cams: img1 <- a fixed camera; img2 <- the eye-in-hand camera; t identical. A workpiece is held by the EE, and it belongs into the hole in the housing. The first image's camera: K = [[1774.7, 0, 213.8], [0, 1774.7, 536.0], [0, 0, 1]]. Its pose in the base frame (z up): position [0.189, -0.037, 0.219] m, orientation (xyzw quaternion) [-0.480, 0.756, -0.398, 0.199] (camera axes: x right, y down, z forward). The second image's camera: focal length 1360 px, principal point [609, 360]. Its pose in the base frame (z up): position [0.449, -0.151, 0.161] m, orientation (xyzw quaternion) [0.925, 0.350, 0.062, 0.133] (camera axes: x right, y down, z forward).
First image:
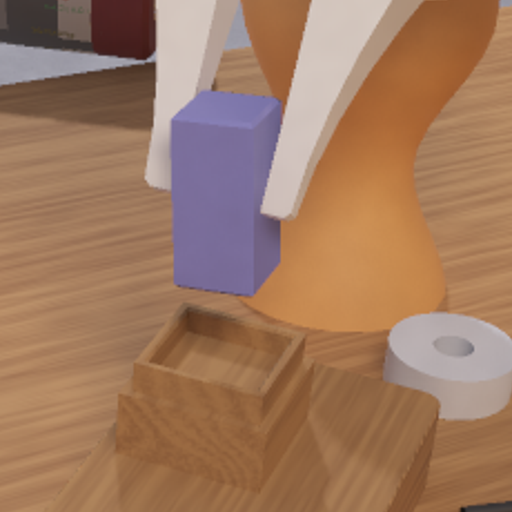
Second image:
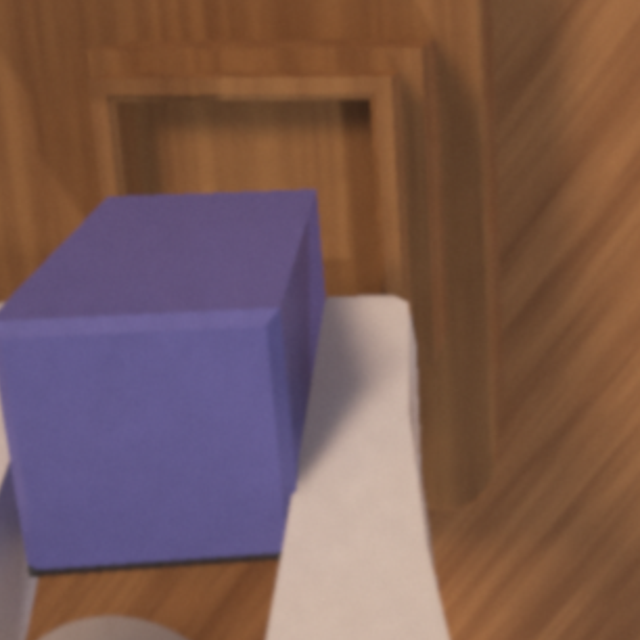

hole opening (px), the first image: [221, 347]
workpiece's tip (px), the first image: [227, 277]
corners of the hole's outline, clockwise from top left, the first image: [189, 308], [293, 335], [256, 389], [147, 360]
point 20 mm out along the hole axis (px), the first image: [230, 255]
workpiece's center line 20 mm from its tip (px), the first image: [226, 177]
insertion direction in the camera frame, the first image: [-0.08, 0.79, 0.60]
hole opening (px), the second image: [252, 226]
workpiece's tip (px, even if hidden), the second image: [224, 287]
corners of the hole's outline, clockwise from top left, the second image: [113, 102], [369, 100], [382, 343], [140, 346]
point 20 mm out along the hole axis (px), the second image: [190, 278]
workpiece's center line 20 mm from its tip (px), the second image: [186, 371]
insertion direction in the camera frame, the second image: [-0.02, -0.29, 0.96]
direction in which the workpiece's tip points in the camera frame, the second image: [-0.14, -0.33, 0.94]
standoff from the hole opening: 14.1 mm
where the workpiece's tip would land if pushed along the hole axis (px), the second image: [263, 250]
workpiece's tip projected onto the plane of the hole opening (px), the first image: [221, 341]
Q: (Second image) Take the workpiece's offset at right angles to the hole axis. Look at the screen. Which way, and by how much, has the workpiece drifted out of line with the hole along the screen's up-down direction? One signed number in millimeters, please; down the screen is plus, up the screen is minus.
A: +2.2 mm
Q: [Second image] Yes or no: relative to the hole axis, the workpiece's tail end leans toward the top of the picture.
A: no
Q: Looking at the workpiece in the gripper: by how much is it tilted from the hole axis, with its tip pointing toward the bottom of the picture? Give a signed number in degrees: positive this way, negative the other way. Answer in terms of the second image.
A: -2
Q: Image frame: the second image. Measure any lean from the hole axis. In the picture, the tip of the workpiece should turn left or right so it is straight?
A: right
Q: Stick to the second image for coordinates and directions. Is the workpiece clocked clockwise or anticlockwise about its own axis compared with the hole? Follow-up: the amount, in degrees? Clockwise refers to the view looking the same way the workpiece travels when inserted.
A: 0 degrees
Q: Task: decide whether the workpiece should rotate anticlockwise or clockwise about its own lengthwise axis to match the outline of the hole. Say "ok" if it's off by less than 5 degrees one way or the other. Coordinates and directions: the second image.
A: ok
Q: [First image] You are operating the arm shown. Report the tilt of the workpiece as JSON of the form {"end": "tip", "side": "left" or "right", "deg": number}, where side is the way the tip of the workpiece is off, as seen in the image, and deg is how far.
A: {"end": "tip", "side": "right", "deg": 6}
